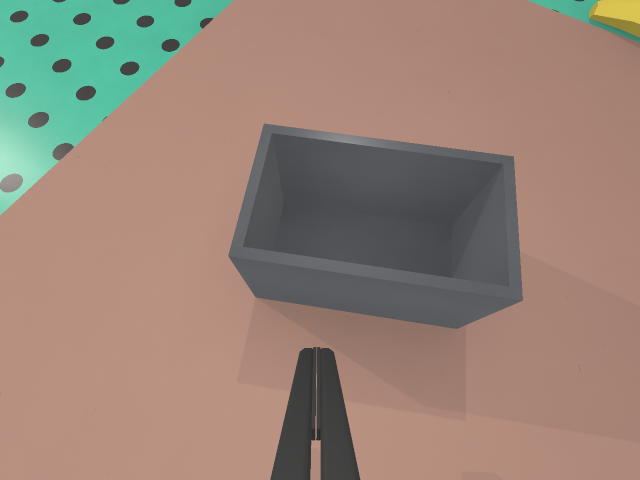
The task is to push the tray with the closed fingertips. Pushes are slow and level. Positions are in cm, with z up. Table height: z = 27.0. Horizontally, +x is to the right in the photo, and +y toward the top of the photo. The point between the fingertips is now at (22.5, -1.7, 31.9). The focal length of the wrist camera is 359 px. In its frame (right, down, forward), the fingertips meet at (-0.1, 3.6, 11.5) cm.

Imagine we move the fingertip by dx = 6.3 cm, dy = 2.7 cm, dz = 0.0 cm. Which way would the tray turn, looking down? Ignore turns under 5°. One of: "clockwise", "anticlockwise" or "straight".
anticlockwise
